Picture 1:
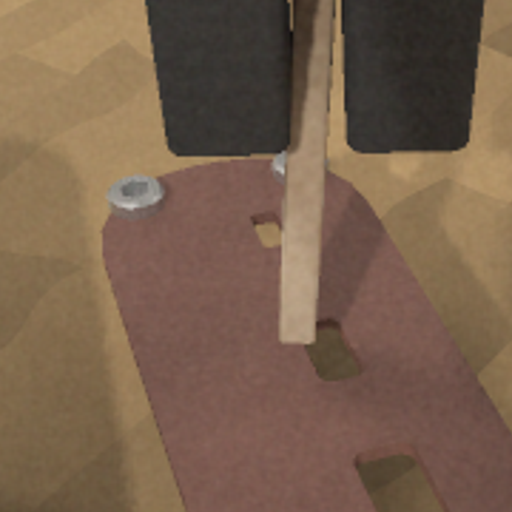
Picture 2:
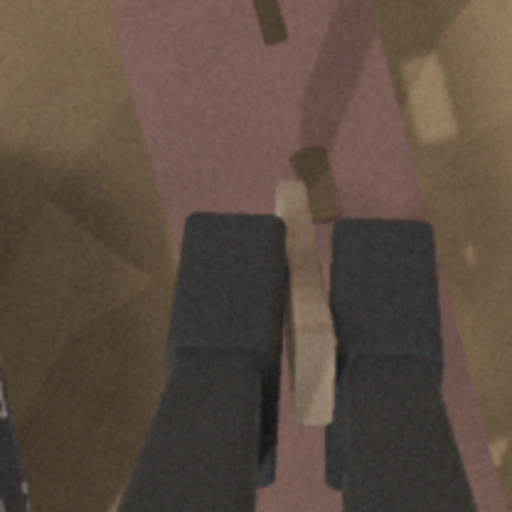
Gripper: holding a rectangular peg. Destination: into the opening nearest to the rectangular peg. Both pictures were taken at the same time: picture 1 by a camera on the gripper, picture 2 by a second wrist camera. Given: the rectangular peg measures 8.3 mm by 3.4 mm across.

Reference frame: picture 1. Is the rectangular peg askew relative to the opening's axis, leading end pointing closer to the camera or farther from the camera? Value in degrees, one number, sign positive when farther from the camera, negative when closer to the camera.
0
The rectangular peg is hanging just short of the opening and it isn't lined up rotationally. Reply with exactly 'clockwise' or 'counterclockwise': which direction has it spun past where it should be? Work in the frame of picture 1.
clockwise
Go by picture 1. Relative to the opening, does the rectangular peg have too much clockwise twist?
Yes.
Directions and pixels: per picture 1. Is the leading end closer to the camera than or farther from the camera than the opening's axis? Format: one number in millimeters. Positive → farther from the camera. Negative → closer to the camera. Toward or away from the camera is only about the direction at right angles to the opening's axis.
-2.0
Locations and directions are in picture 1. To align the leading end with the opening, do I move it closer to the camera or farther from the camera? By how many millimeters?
farther, 2.0 mm
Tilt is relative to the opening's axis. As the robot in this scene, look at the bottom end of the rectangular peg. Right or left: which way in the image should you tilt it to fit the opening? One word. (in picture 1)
right
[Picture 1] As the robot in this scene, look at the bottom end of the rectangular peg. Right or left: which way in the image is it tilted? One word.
left
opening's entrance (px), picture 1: [329, 347]
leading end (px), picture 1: [297, 314]
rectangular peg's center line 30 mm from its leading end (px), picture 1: [311, 36]
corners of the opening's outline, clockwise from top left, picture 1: [295, 324], [335, 315], [366, 372], [323, 382]
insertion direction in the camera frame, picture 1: [0.02, 0.86, 0.52]
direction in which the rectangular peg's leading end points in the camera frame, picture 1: [-0.05, 0.85, 0.52]
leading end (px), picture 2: [289, 214]
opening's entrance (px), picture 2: [316, 185]
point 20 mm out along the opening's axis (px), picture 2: [315, 233]
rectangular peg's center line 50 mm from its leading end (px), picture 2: [314, 378]
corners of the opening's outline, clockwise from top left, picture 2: [289, 154], [324, 145], [343, 216], [309, 225]
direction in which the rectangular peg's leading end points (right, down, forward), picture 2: [-0.06, -0.14, 0.99]
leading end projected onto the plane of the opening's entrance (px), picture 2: [290, 201]
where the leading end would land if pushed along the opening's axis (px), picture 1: [298, 362]
